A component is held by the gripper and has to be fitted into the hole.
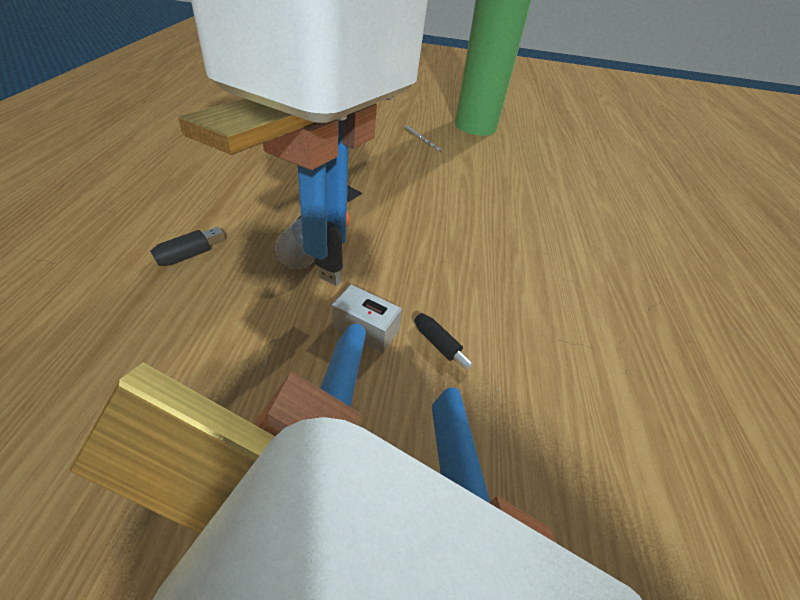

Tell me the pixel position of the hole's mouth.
(374, 306)
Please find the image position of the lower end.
(330, 279)
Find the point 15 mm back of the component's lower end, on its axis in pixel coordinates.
(328, 260)
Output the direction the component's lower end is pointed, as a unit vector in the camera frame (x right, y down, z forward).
[-0.08, 0.66, 0.74]
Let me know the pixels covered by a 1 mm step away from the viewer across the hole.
1.4
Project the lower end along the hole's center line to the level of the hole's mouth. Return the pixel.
(330, 283)
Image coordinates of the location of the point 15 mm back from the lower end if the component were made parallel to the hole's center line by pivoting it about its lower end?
(328, 260)
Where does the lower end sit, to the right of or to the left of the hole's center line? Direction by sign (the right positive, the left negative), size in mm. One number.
-25.0
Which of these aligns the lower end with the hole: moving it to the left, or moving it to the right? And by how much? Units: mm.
25.0 mm right
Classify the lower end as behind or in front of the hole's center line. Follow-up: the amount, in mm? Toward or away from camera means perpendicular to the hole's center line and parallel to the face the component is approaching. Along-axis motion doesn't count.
18.5 mm behind
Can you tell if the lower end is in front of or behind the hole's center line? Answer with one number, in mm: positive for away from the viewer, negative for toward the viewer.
18.5
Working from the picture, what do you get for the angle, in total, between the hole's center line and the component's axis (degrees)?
0.0
